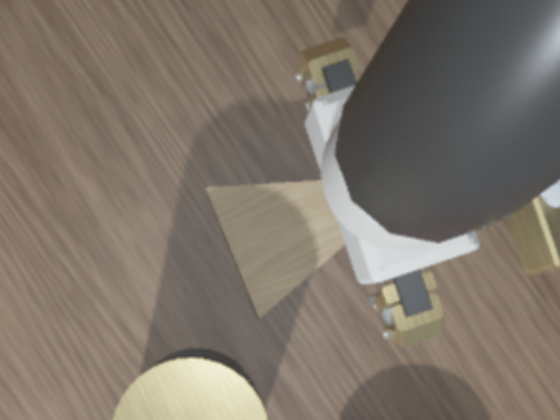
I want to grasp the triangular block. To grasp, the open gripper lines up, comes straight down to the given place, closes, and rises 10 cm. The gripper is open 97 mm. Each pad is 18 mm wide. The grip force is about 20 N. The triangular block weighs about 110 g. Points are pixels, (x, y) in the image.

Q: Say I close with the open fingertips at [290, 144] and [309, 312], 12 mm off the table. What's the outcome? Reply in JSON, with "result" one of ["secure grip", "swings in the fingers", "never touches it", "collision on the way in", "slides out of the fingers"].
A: {"result": "secure grip"}
